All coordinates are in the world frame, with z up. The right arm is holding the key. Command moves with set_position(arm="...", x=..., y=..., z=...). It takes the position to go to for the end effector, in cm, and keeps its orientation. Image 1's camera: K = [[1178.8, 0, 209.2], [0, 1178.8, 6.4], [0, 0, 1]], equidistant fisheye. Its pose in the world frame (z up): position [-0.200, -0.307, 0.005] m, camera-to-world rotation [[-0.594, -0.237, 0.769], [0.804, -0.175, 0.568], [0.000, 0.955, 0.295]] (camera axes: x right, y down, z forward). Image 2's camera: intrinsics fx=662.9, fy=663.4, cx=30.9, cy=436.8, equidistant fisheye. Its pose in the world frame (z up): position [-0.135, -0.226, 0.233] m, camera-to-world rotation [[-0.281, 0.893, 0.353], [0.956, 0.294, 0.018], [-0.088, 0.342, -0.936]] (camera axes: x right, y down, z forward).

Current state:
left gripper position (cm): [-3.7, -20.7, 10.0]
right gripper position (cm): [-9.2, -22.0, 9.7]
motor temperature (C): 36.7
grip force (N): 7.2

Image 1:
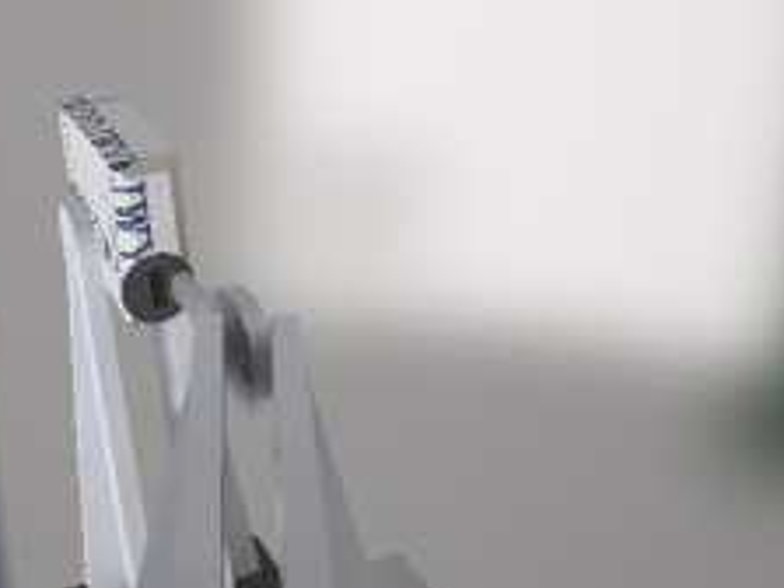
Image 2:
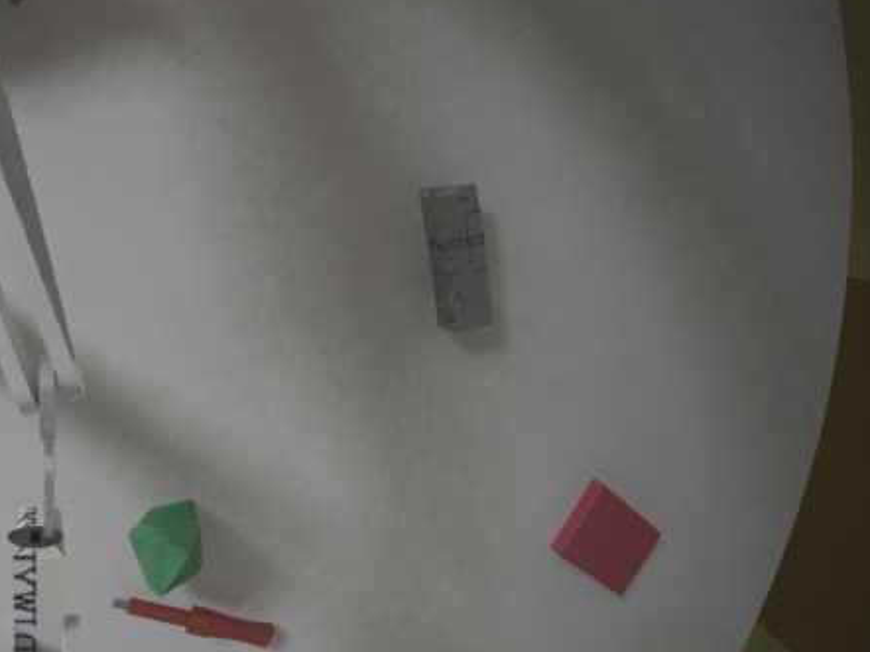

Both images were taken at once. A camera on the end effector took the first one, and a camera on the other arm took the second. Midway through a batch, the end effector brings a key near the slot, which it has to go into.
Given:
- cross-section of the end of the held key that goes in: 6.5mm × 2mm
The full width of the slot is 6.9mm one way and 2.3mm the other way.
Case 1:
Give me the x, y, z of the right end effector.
[-9.2, -22.0, 9.7]

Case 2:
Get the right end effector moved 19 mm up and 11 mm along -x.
set_position(arm="right", x=-10.3, y=-22.0, z=11.6)

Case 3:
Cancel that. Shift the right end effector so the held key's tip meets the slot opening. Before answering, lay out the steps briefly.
Now at [-9.2, -22.0, 9.7]
Move by [0.1, -0.3, 0.0]
x: -9.2 + 0.1 = -9.1
y: -22.0 - 0.3 = -22.3
z: 9.7 + 0.0 = 9.7
So: set_position(arm="right", x=-9.1, y=-22.3, z=9.7)
